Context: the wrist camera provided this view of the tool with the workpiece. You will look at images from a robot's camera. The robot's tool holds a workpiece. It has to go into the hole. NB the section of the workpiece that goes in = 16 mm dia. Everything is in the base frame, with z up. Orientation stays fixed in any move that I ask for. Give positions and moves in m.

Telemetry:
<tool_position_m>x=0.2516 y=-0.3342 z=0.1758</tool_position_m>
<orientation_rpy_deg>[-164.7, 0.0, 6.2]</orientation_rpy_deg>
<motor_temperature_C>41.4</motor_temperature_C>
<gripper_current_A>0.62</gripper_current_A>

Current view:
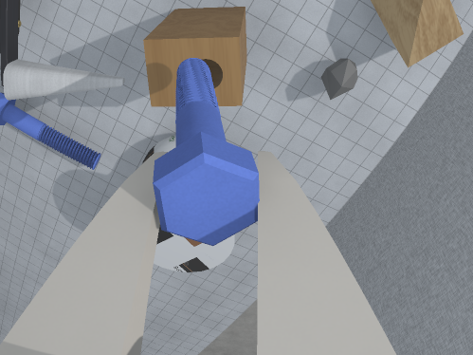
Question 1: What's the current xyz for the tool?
x=0.2516 y=-0.3342 z=0.1758
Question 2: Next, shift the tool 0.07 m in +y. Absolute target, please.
x=0.2516 y=-0.2642 z=0.1758
